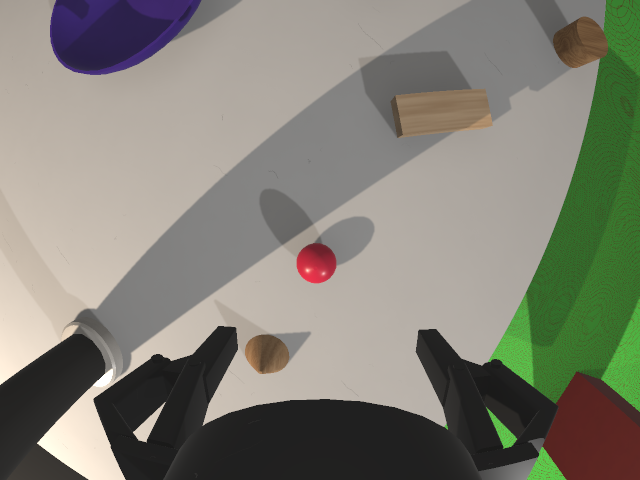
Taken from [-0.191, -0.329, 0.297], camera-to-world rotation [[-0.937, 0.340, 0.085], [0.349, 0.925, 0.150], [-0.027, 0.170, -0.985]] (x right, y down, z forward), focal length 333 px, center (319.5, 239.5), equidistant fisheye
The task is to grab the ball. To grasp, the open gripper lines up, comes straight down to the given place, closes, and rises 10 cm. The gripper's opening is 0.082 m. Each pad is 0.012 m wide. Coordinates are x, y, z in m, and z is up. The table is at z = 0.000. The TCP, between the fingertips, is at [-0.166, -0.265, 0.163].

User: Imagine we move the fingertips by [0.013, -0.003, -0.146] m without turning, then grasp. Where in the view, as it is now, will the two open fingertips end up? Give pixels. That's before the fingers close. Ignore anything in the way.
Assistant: [266, 264] and [360, 265]

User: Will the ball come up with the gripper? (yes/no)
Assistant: yes

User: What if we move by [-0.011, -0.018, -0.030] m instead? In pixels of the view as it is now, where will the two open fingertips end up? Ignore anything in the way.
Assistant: [256, 278] and [413, 279]

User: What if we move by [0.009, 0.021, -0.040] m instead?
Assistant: [255, 343] and [394, 345]
